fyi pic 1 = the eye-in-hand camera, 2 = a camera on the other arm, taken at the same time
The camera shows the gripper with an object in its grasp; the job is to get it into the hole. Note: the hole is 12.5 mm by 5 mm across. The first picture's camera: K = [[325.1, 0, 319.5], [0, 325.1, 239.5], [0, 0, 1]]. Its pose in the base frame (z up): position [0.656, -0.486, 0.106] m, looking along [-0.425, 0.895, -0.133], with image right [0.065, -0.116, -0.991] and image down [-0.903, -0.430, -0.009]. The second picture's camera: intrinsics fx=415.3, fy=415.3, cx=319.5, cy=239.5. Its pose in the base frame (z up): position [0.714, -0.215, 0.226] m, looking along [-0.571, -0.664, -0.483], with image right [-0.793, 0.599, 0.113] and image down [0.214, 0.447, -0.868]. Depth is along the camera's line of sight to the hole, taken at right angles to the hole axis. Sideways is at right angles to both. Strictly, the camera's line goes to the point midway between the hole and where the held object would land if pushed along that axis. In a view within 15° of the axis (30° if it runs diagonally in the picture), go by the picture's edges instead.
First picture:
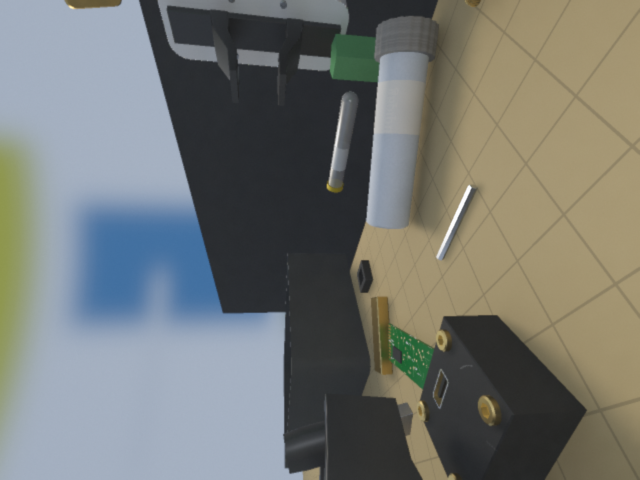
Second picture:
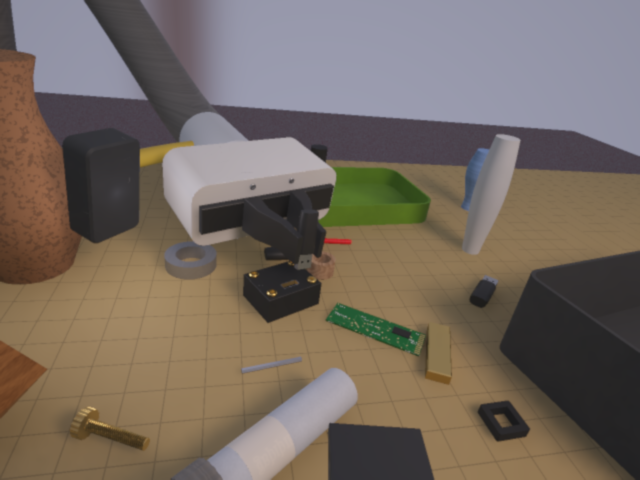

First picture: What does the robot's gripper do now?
Swing the object's back end 10 degrees up in the image, pivoting on its leading end. Roll it 2 degrees counterclockwise, as seen from its back end. Move the object 0.84 cm up in the image and 0.81 cm towards the camera. Then push it straight in.
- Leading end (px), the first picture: (409, 418)
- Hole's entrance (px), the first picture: (440, 388)
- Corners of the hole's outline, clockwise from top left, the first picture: (441, 369), (448, 381), (439, 408), (433, 395)
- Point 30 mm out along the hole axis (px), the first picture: (354, 393)
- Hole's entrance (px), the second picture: (289, 284)
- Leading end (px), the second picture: (302, 267)
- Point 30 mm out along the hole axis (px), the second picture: (293, 248)
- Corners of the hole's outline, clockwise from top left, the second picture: (280, 284), (295, 280), (298, 283), (284, 288)
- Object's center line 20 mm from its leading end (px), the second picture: (305, 242)
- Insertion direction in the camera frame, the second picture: [-0.11, 0.87, 0.48]
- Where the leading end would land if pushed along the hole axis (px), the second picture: (301, 278)
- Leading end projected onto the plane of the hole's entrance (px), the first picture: (435, 416)
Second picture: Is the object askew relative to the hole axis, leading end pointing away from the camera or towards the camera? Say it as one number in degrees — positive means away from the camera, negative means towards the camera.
-10
